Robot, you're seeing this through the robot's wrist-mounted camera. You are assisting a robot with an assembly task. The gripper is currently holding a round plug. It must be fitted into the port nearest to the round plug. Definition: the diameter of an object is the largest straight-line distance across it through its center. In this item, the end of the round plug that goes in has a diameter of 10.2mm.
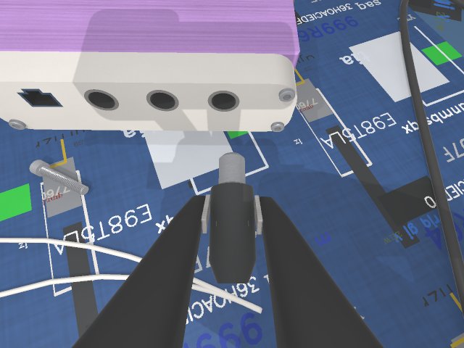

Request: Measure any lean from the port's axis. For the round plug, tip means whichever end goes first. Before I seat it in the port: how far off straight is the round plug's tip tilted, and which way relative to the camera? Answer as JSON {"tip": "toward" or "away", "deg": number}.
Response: {"tip": "toward", "deg": 2}
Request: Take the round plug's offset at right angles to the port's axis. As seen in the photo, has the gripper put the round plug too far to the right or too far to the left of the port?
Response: It has put it too far to the right.
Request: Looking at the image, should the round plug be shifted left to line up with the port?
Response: Yes
